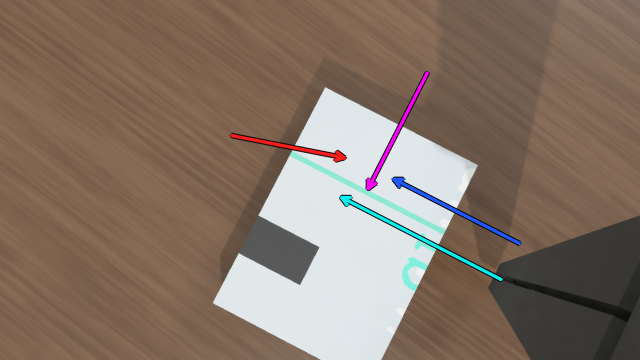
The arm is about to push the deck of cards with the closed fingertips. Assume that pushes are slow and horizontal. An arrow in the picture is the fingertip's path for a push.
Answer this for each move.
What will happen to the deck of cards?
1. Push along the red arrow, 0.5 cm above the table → It slides, and turns clockwise by about 20° (seen from above).
